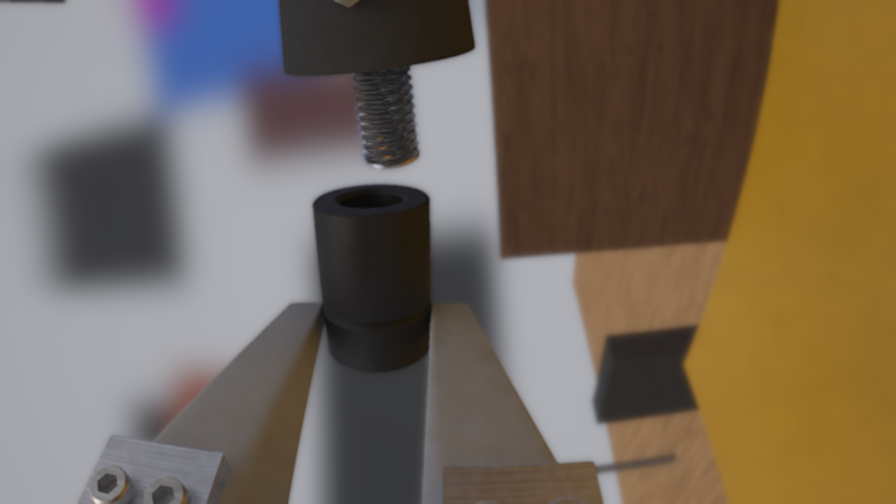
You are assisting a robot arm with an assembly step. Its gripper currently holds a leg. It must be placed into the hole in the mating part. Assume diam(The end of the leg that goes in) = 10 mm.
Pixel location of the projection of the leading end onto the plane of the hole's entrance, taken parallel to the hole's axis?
[393, 198]
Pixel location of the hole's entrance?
[370, 197]
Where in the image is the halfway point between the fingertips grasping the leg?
[376, 10]
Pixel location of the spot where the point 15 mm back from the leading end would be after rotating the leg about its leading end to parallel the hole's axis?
[390, 70]
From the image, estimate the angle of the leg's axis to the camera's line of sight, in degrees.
70 degrees
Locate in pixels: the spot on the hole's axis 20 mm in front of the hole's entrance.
[366, 81]
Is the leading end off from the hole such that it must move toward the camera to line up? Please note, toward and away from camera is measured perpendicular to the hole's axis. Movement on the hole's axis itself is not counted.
No
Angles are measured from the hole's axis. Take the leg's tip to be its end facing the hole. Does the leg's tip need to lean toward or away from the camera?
It needs to lean toward the camera.
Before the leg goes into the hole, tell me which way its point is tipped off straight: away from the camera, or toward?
Away
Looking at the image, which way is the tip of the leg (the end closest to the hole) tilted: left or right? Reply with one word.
right
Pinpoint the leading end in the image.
[392, 159]
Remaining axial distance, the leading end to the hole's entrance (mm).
6.8 mm
